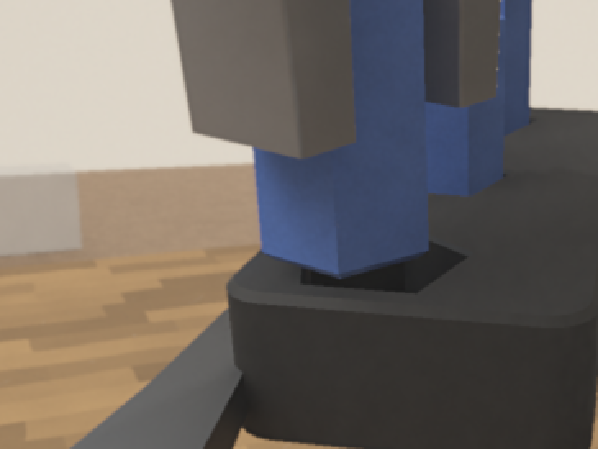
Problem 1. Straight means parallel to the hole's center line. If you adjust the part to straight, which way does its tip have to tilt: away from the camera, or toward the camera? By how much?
Away from the camera, 2 degrees
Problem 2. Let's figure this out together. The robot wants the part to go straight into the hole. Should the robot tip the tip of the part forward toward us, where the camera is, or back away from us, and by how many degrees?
Back away from us, 2 degrees.
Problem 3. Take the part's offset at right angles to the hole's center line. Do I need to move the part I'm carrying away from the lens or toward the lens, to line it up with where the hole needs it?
I need to move it away from the lens.
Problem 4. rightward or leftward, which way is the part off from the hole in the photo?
leftward
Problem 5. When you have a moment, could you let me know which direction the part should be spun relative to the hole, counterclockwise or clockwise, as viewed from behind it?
Counterclockwise
